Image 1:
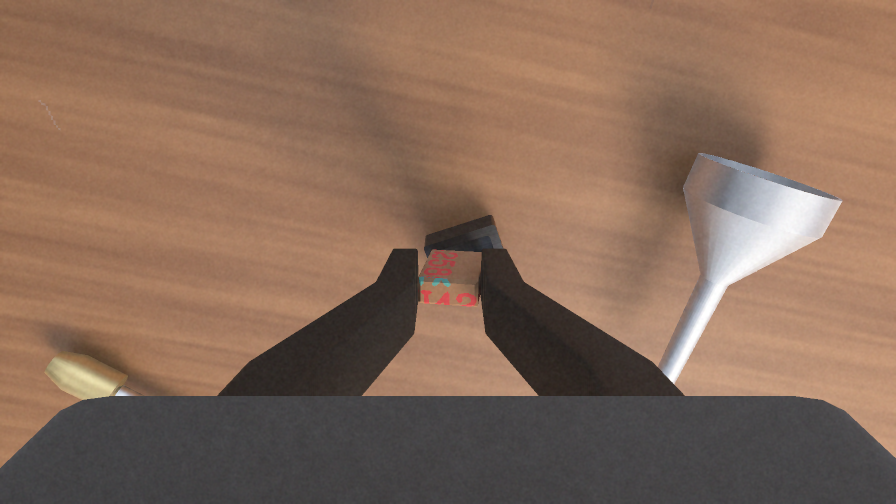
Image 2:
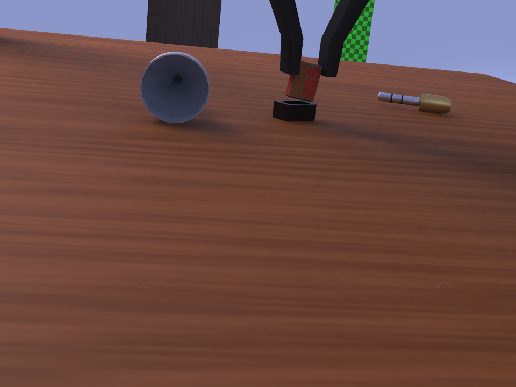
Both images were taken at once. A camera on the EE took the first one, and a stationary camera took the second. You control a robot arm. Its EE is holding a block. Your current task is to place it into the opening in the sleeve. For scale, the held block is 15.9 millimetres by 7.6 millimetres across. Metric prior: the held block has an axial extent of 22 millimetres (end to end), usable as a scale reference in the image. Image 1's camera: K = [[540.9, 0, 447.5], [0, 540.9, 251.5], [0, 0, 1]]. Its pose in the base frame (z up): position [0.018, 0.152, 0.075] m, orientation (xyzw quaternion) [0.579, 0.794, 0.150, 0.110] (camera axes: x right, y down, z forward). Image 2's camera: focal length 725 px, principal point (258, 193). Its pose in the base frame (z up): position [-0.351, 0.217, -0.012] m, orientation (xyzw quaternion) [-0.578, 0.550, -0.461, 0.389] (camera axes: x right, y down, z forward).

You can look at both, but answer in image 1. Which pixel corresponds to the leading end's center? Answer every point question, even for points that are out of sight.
(458, 261)

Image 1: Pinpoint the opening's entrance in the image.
(466, 256)

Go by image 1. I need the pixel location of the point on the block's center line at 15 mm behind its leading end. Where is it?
(451, 282)

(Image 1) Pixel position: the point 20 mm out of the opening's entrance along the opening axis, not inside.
(468, 284)

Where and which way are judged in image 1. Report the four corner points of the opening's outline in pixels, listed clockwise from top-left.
(434, 252), (489, 234), (497, 260), (443, 277)

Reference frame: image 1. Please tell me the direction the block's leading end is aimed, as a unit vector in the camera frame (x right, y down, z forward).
[0.15, -0.36, 0.92]

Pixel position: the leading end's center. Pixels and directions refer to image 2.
(298, 99)

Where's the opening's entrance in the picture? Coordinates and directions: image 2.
(295, 102)

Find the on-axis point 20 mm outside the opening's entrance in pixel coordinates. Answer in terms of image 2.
(299, 68)

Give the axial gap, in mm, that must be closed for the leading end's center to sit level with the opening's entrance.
2.0 mm

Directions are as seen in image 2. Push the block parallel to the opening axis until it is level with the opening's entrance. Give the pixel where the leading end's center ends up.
(298, 102)

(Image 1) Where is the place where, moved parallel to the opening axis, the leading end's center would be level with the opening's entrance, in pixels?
(458, 259)

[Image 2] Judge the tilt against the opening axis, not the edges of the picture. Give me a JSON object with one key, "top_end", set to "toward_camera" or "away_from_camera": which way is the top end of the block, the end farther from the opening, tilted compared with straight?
{"top_end": "away_from_camera"}

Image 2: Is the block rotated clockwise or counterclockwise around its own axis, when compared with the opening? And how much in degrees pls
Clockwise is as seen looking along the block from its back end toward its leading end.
19° clockwise

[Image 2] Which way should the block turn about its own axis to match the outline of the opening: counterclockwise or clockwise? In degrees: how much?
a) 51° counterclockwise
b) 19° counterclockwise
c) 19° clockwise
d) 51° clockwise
b

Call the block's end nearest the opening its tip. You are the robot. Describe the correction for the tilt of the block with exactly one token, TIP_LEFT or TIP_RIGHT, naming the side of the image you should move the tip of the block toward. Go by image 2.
TIP_RIGHT

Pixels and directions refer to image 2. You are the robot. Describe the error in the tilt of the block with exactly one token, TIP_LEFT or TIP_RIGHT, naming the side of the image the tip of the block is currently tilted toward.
TIP_LEFT

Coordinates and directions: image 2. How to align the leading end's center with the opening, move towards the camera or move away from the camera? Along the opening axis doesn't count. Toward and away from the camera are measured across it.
Towards

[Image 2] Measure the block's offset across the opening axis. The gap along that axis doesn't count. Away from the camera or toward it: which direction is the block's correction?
Toward the camera.

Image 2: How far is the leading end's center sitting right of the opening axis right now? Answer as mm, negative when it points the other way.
1.8
